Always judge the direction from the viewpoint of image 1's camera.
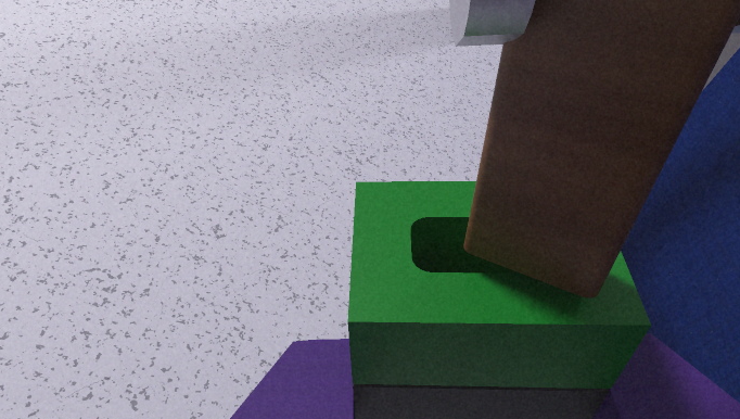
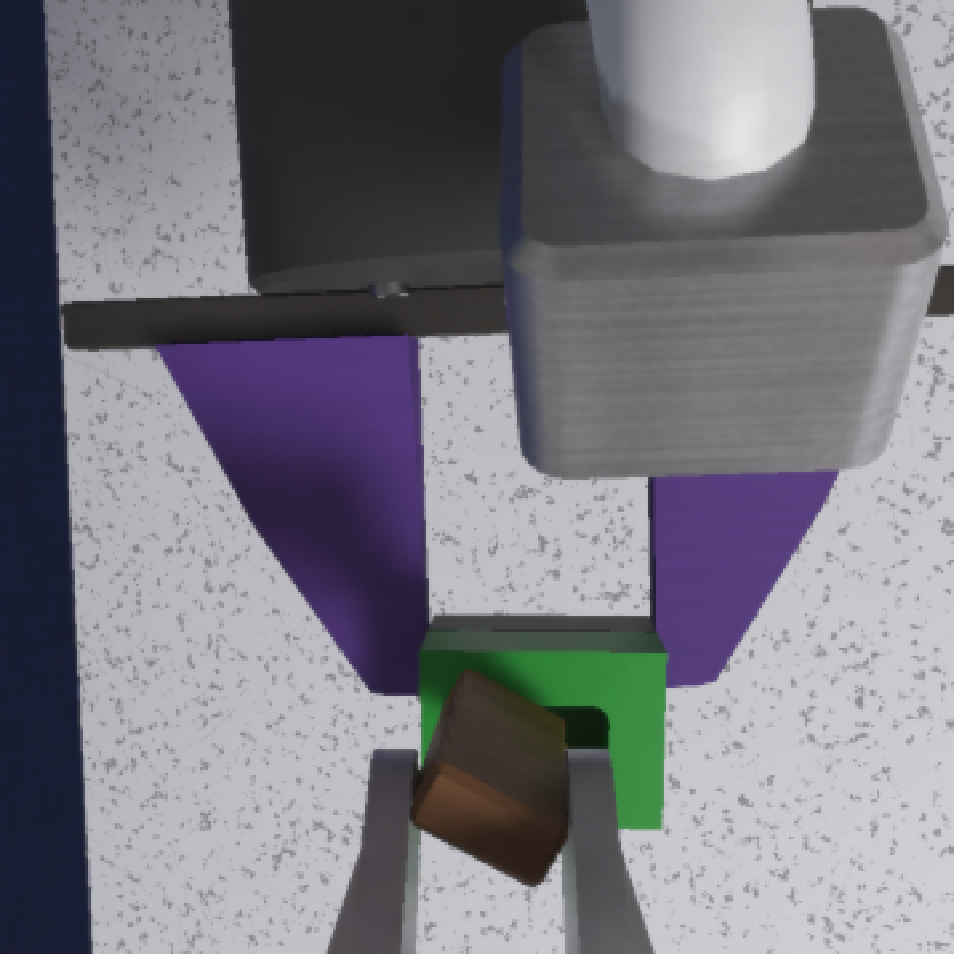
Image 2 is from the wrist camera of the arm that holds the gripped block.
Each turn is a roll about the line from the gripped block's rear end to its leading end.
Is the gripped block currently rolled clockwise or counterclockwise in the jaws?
clockwise

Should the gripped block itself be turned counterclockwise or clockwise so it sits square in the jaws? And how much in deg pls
counterclockwise, 28.2°
